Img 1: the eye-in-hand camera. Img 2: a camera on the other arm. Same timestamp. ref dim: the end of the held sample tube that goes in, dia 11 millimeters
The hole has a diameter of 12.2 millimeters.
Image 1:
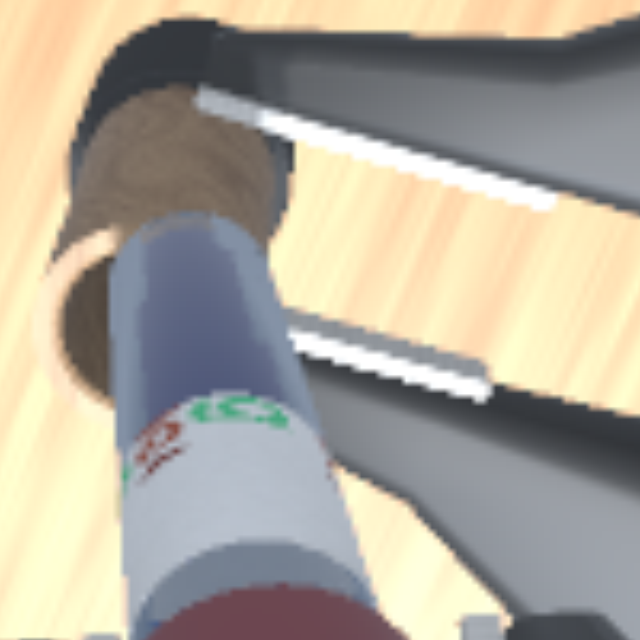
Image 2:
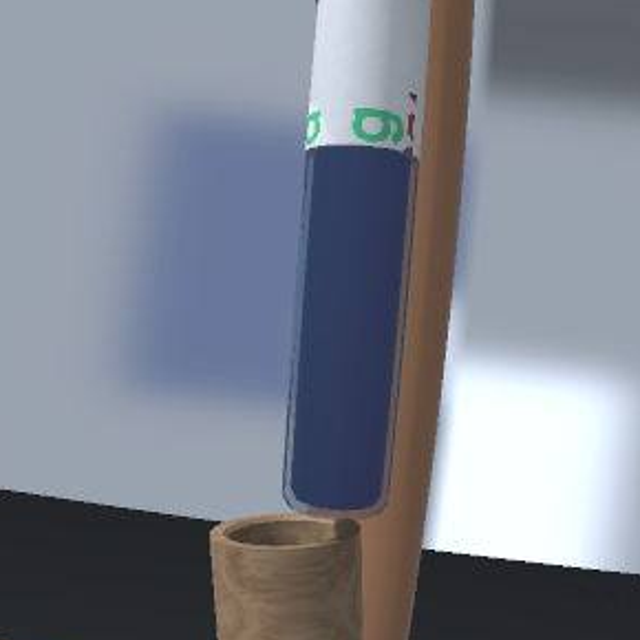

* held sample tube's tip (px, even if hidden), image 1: [190, 286]
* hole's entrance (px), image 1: [147, 332]
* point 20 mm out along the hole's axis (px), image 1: [121, 464]
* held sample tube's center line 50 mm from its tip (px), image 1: [253, 630]
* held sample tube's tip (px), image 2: [334, 505]
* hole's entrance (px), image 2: [285, 529]
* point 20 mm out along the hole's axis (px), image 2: [277, 337]
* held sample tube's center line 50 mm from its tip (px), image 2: [373, 16]
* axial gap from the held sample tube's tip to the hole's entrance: 3 mm
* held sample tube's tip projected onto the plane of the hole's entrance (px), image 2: [335, 531]
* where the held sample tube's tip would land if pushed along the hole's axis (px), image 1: [192, 271]
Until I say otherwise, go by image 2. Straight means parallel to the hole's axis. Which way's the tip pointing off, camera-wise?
Away from the camera.
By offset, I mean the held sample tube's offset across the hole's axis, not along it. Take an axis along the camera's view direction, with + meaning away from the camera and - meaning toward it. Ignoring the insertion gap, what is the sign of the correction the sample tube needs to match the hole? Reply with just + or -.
+
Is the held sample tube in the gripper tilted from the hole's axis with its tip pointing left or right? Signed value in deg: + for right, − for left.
-6
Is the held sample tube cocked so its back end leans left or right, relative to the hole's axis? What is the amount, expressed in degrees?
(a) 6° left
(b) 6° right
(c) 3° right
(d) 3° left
b
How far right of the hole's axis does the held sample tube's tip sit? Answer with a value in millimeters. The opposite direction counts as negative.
5
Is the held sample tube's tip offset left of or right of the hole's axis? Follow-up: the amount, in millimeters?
right, 5 mm
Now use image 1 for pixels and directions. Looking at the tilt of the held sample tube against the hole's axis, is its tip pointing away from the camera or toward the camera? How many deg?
away, 6°
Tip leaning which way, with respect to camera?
Away from the camera.
